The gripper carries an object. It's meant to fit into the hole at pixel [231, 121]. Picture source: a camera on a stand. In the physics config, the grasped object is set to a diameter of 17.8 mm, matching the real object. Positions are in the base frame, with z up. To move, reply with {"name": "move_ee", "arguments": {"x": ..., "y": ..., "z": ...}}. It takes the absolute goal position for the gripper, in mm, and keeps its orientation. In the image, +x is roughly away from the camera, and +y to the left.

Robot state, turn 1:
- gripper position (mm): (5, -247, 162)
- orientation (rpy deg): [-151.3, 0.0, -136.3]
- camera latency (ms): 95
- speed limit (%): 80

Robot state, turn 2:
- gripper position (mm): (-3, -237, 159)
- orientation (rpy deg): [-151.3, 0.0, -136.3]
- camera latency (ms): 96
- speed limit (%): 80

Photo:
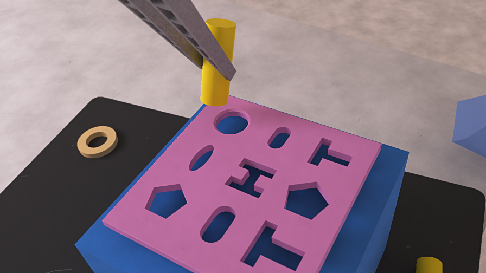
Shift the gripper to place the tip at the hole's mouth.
{"name": "move_ee", "arguments": {"x": -12, "y": -246, "z": 147}}
